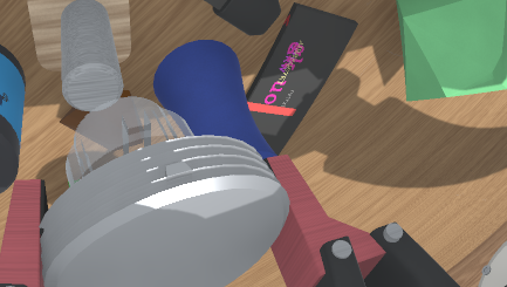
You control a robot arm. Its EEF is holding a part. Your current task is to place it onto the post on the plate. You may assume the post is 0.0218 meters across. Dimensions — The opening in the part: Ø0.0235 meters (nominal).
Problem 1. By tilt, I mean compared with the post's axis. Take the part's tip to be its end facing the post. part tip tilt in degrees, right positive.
-9
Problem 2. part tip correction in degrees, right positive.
9
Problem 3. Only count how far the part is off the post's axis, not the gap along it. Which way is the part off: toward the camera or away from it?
Toward the camera, 5.8 mm.
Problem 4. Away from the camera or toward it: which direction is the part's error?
Toward the camera.
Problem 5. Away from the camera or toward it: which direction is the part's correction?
Away from the camera.
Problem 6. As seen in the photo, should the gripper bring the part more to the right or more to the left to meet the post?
It should bring it more to the left.
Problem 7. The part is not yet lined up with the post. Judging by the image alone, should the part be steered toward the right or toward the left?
Toward the left
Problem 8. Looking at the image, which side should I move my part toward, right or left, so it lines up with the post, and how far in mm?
Left, 6.7 mm
